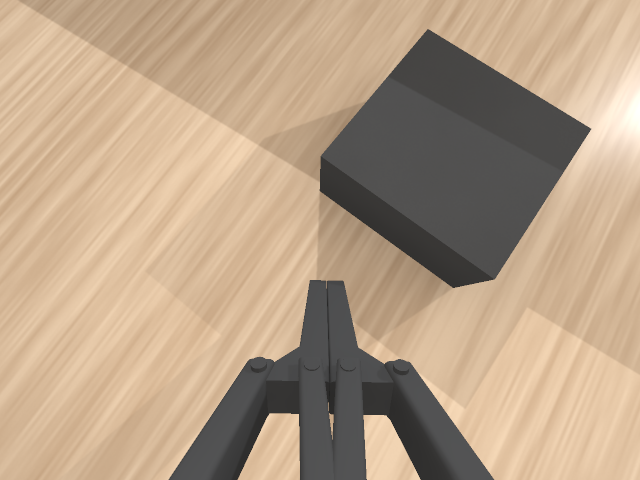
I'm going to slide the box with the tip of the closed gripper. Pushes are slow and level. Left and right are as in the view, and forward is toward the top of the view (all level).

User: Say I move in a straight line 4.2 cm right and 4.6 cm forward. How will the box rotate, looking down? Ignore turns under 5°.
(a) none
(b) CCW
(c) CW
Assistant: a
